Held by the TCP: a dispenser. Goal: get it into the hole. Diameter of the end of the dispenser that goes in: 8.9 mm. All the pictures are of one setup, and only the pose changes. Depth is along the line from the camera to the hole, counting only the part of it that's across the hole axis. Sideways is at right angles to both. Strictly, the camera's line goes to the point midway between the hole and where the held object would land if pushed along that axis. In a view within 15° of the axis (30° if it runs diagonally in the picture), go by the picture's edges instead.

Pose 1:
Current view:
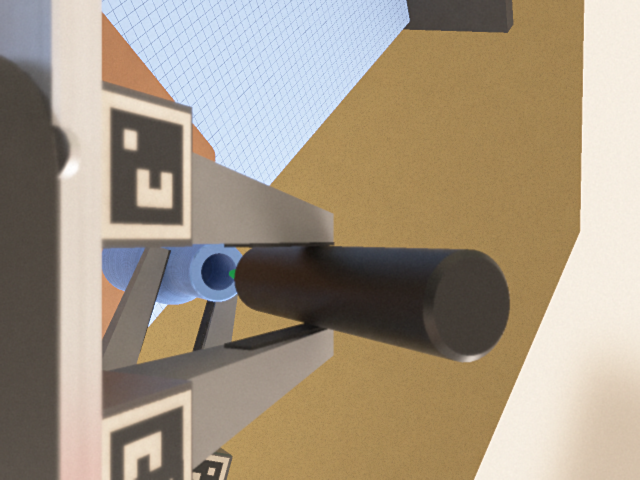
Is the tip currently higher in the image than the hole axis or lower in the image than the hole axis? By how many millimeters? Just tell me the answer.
0 mm
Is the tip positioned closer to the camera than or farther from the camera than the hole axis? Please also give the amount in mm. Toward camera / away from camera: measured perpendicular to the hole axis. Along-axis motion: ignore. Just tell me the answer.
0 mm
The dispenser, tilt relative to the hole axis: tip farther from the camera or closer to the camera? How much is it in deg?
0°
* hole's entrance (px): x=219, y=271
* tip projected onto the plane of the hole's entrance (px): x=219, y=271
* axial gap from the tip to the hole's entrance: 10 mm

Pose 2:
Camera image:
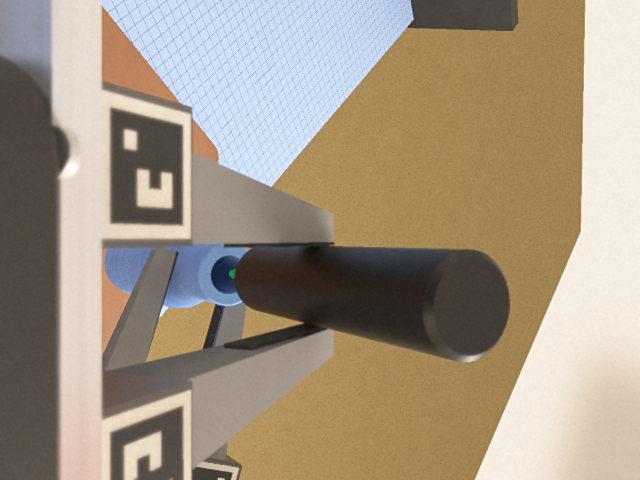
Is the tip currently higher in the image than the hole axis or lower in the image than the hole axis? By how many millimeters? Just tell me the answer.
0 mm
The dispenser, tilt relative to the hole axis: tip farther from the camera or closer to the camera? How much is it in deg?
0°
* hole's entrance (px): x=229, y=274
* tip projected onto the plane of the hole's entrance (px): x=229, y=273
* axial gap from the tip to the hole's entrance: 2 mm

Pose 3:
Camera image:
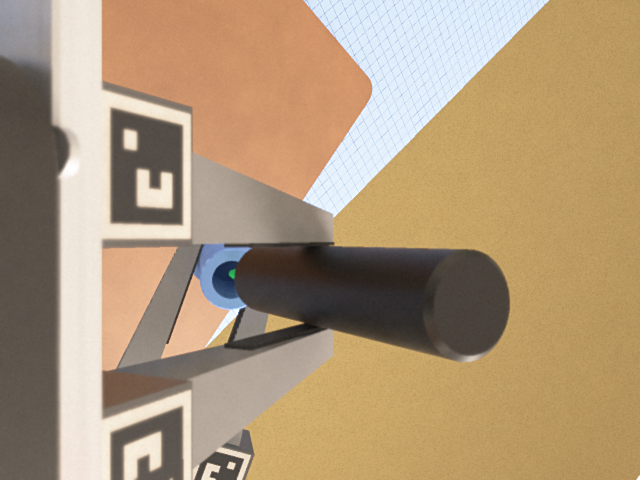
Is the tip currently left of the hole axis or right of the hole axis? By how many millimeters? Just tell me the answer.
0 mm
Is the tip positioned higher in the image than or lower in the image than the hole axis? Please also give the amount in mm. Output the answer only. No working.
2 mm higher
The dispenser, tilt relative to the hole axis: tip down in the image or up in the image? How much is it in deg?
8° down
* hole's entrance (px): x=231, y=279
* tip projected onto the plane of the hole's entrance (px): x=232, y=273
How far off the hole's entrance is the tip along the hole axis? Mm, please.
Can't tell exactly when looking along the axis: roughly 0 to 5 mm. A look from the side would help.

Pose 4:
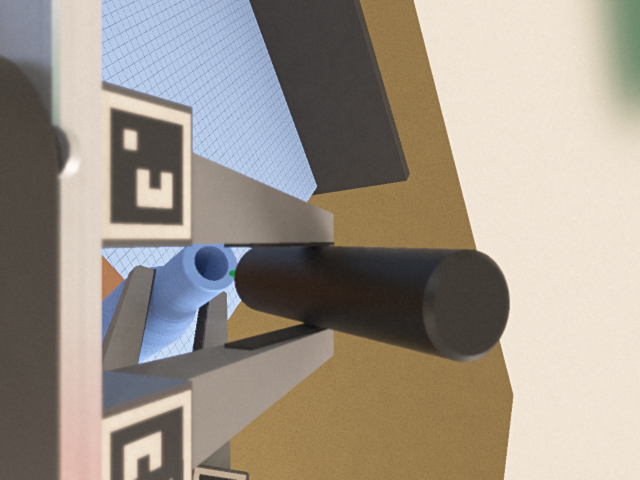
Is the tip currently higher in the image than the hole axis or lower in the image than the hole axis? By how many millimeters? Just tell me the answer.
5 mm lower
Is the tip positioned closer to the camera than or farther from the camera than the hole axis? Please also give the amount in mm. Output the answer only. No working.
4 mm closer
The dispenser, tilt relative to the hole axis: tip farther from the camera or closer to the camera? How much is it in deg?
17° farther
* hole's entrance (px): x=211, y=263
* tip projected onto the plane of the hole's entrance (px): x=214, y=285
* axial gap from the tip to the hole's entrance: 11 mm

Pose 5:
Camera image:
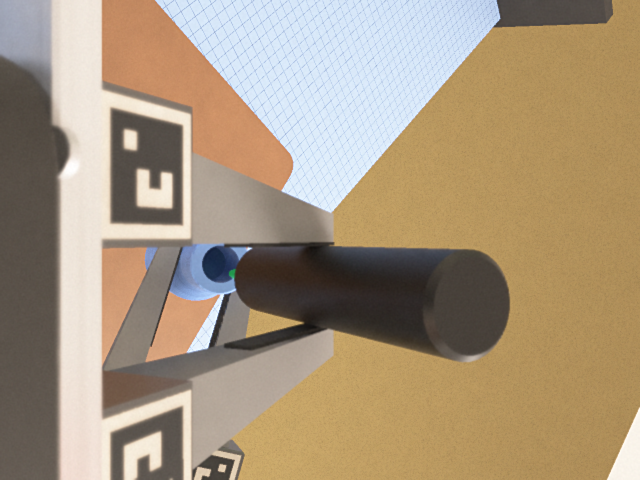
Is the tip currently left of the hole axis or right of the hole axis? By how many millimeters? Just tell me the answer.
2 mm right
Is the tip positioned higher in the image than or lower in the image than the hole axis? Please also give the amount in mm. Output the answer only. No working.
2 mm lower
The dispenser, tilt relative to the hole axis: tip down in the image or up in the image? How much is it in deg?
1° up
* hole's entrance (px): x=220, y=264
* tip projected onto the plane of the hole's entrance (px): x=226, y=272
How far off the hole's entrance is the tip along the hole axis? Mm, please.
Can't tell exactly when looking along the axis: roughly 0 to 13 mm. A look from the side would help.

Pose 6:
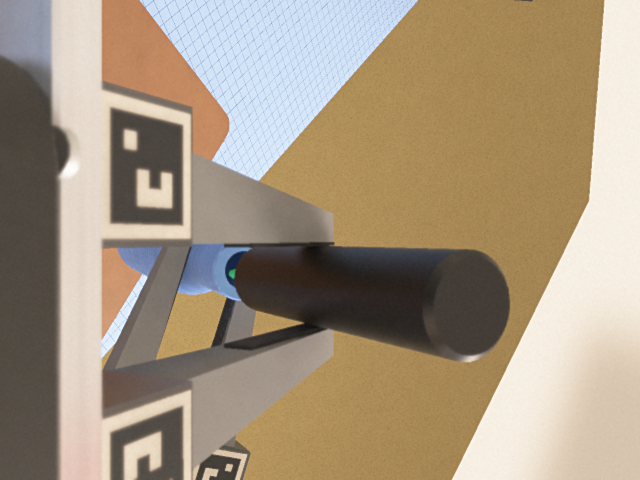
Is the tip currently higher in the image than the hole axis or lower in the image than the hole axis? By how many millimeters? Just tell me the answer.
2 mm lower
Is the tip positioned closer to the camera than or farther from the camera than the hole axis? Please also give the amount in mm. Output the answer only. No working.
3 mm closer
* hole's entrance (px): x=243, y=270
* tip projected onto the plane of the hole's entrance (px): x=230, y=272
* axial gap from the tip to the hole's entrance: 2 mm

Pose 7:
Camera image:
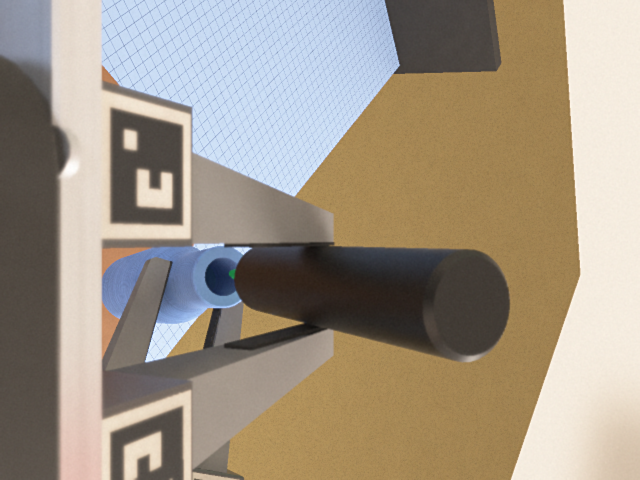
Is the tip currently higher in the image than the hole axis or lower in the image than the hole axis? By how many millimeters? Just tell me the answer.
0 mm
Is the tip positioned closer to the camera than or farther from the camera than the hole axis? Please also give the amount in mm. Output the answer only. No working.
1 mm farther
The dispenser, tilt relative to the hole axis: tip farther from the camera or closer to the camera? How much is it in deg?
1° farther
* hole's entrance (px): x=223, y=276
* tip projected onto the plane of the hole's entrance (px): x=228, y=274
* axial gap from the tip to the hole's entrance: 3 mm

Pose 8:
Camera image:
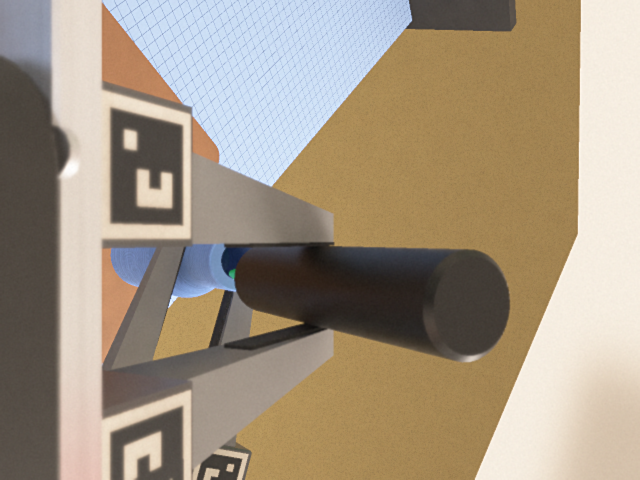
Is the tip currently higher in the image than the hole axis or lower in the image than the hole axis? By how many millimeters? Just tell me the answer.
3 mm lower
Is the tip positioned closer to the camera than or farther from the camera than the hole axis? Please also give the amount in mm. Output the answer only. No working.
3 mm closer
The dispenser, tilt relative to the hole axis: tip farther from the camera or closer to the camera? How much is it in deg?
0°
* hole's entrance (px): x=239, y=260
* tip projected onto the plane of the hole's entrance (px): x=229, y=273
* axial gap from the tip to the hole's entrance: 2 mm
